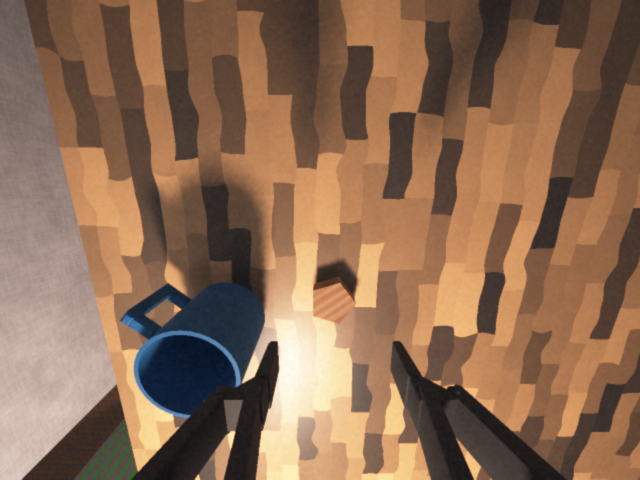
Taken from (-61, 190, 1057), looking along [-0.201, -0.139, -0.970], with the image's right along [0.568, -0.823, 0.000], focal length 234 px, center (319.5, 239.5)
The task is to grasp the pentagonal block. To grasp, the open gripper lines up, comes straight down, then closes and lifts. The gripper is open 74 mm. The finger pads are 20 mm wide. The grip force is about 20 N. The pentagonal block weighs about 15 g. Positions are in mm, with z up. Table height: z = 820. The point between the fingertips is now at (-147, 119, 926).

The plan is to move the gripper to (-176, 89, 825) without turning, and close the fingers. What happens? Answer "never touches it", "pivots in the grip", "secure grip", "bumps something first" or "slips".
slips

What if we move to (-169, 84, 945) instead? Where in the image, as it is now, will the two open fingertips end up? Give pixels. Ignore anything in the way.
(301, 429) and (420, 429)

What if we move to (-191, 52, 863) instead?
(322, 372) and (396, 372)
